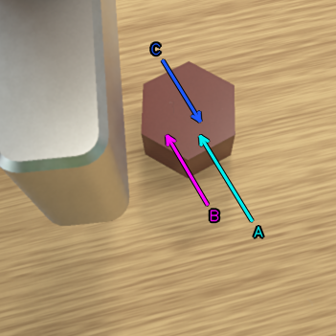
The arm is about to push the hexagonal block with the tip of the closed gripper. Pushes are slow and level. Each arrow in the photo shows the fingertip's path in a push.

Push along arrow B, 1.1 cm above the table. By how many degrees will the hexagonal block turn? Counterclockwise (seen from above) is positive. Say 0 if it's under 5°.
-35
